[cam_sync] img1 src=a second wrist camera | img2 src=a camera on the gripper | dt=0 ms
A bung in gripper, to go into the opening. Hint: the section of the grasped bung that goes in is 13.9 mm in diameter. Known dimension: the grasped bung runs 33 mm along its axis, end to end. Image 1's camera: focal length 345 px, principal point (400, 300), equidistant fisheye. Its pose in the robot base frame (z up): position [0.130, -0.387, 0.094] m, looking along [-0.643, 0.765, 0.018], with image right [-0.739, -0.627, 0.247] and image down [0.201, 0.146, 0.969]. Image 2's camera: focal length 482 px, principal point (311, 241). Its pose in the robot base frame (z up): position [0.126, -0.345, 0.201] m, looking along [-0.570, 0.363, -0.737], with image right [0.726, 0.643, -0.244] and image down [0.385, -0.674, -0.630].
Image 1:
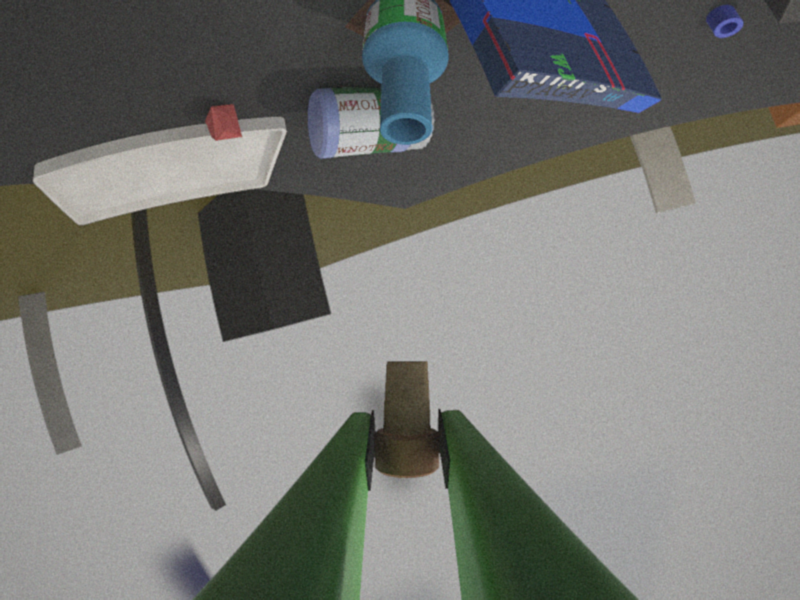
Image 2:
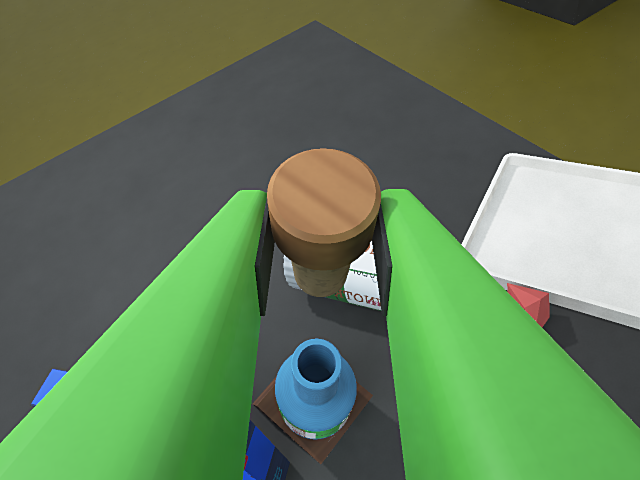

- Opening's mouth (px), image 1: (406, 130)
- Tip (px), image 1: (407, 361)
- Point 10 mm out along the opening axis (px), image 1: (406, 151)
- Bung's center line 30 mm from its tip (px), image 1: (406, 459)
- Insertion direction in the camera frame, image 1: [0.00, -0.98, 0.19]
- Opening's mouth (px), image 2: (316, 363)
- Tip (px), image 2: (320, 272)
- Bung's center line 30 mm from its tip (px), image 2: (323, 200)
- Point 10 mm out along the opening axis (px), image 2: (316, 356)
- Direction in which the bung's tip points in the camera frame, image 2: [0.00, 0.48, 0.88]
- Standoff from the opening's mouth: 81.9 mm
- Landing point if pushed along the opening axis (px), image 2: (317, 362)
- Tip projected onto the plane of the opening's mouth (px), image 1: (405, 130)
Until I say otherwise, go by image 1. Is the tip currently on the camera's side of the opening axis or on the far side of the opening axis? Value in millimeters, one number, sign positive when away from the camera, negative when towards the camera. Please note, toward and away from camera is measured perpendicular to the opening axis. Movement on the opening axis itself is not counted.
0.2
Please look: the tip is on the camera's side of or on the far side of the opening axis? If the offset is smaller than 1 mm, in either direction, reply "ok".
ok
